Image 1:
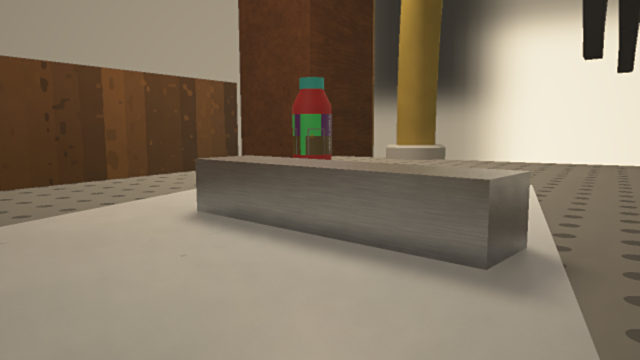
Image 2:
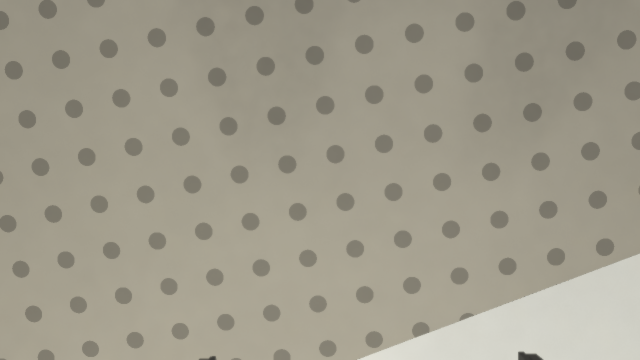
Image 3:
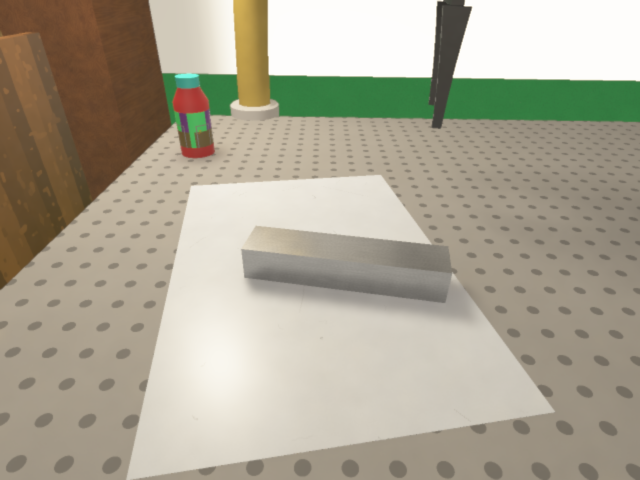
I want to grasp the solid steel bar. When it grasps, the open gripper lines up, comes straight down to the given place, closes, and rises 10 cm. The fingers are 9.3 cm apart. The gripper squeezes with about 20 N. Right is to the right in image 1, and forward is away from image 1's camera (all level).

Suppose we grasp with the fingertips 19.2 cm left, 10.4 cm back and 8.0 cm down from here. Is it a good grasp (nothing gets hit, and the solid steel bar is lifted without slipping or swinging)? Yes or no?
Yes
